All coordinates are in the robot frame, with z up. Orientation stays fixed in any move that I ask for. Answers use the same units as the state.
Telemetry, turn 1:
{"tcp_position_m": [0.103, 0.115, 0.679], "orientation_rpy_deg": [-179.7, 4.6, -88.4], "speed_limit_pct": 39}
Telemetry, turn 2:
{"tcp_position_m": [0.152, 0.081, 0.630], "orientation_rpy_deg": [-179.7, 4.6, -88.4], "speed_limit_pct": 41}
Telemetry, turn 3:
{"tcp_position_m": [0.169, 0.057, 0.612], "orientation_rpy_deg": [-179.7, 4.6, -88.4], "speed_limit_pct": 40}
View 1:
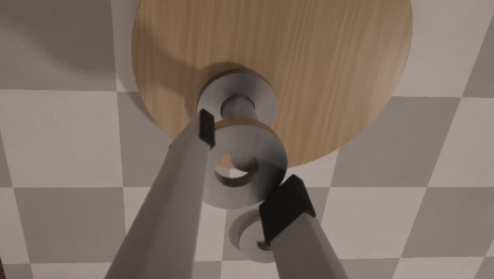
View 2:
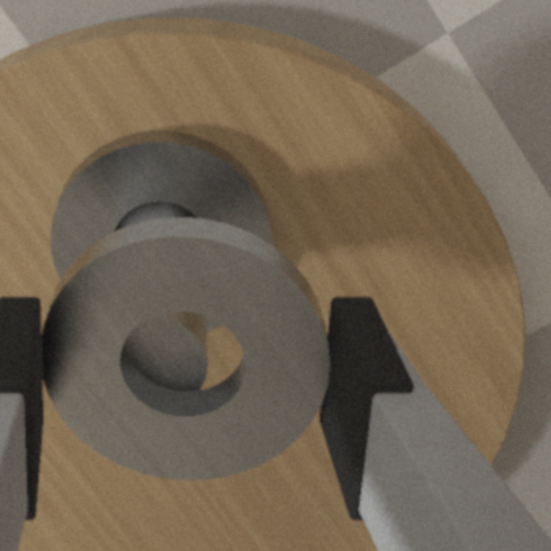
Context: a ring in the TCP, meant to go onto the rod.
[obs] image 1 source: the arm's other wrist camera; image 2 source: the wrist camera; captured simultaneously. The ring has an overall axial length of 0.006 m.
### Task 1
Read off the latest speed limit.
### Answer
40%
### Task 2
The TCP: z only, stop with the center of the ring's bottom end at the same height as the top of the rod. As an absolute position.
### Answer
[0.169, 0.057, 0.611]
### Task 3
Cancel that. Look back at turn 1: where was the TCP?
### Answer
[0.103, 0.115, 0.679]
